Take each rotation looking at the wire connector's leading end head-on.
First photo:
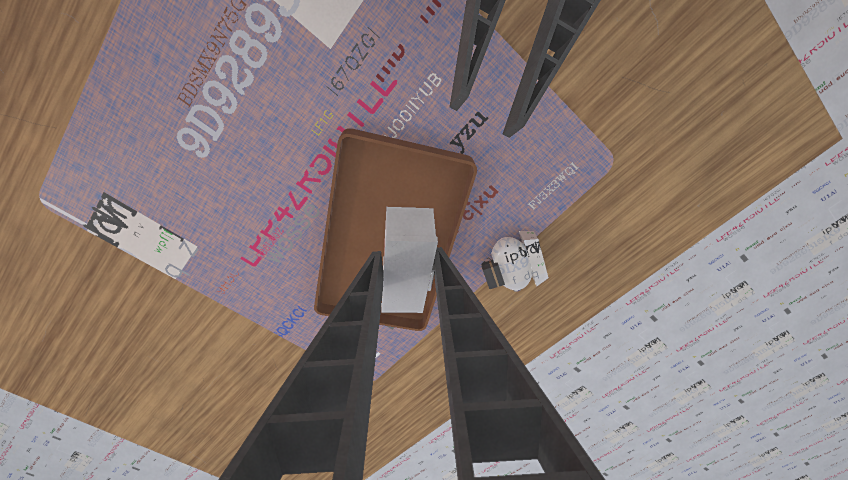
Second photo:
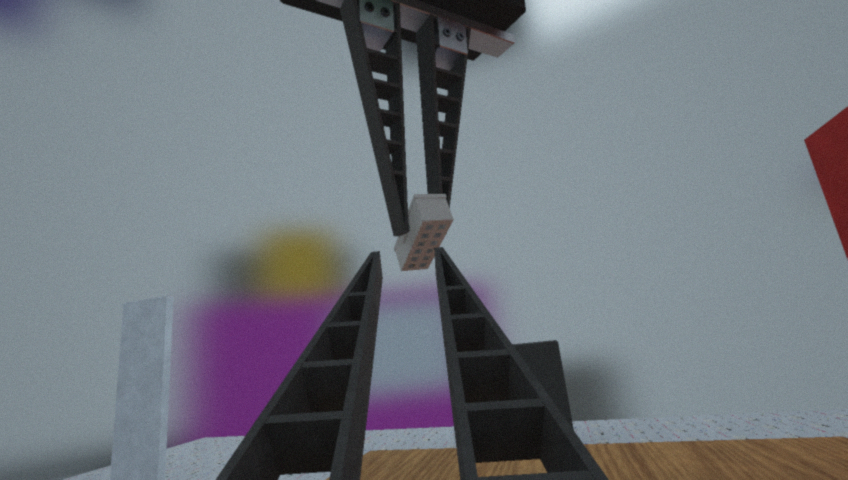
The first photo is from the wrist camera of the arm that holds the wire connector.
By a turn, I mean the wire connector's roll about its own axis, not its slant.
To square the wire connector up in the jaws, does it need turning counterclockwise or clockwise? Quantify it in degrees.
clockwise, 8.5°

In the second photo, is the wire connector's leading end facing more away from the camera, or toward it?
toward
